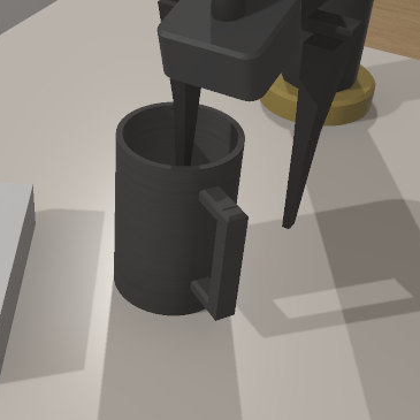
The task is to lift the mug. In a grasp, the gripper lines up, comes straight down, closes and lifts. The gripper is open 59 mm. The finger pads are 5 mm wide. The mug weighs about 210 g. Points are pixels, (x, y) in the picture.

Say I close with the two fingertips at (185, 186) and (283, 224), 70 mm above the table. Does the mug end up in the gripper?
Yes.
